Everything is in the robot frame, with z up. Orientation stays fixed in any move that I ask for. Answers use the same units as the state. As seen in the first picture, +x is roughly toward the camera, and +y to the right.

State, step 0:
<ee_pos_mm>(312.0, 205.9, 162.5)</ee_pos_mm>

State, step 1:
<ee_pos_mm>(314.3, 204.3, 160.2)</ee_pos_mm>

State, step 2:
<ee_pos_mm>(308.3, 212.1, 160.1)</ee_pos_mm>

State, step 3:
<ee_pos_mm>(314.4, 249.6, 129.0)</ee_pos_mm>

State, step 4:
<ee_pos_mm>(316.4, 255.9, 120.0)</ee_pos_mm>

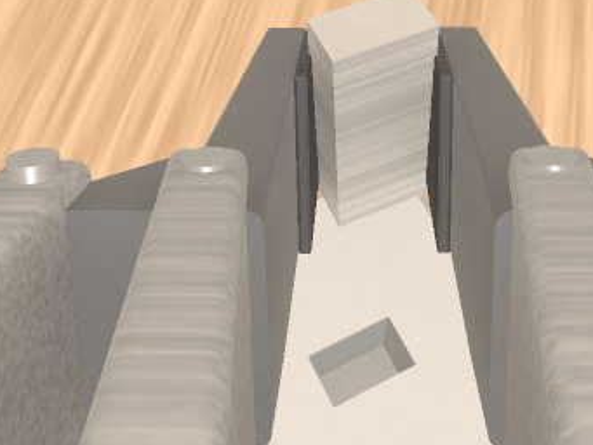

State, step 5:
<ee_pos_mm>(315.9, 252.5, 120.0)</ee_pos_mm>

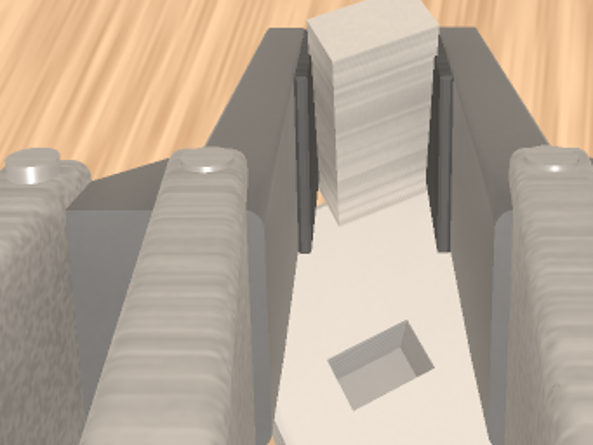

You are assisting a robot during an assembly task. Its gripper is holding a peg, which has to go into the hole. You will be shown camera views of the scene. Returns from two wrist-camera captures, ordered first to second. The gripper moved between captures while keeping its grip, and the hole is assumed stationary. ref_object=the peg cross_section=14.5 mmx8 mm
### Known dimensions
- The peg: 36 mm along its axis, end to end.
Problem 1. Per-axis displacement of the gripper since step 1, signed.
(1.6, 48.2, -40.2)
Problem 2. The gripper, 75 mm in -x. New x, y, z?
(240.9, 252.5, 120.0)
